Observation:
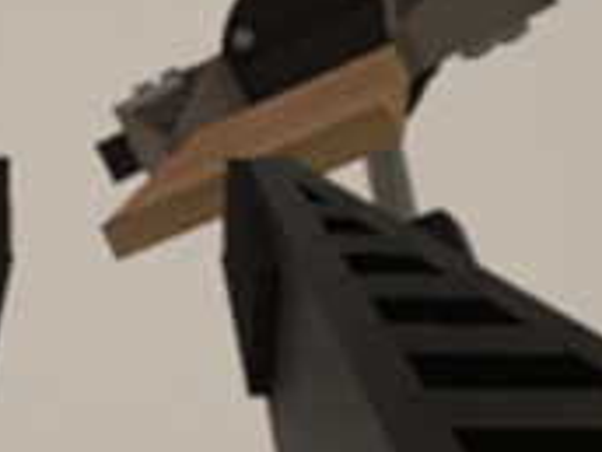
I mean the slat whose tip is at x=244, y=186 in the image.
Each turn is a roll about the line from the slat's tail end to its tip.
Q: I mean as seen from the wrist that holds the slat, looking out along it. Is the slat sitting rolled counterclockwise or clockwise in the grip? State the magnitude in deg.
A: Counterclockwise, 2°
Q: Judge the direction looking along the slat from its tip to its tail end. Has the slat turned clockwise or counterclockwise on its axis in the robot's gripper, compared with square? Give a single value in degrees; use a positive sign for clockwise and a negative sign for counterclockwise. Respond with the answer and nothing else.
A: 2
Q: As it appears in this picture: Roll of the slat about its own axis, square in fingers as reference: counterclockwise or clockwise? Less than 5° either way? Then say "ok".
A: ok
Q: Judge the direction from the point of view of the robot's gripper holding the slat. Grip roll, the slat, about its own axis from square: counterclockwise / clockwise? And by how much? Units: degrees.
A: Counterclockwise, 2°
